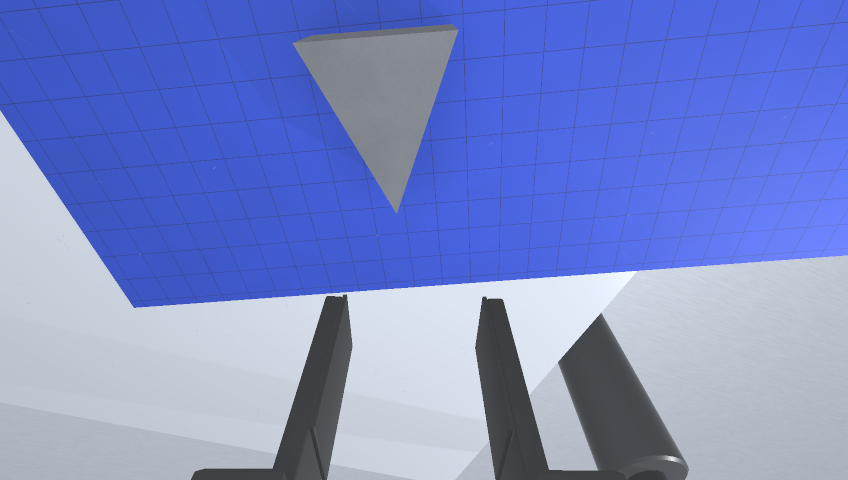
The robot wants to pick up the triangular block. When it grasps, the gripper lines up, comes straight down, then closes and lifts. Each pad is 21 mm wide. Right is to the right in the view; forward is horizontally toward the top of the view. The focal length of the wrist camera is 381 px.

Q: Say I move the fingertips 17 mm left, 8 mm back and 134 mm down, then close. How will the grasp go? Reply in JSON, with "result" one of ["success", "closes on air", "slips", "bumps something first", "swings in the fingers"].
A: {"result": "success"}

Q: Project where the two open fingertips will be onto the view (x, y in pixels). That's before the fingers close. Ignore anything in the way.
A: (358, 169) and (421, 171)

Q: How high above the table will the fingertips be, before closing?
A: 9 mm

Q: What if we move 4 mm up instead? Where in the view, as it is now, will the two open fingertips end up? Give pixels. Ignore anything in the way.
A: (348, 330) and (480, 332)

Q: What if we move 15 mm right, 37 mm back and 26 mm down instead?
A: (406, 339) and (500, 340)

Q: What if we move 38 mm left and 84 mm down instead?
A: (298, 194) and (377, 196)

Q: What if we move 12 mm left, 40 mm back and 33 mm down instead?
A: (342, 334) and (432, 335)

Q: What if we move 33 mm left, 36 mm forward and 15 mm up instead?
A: (160, 249) and (343, 252)

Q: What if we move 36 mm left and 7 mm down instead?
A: (237, 306) and (360, 308)

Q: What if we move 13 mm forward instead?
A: (345, 287) and (482, 289)

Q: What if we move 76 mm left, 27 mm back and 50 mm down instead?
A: (200, 285) and (287, 286)
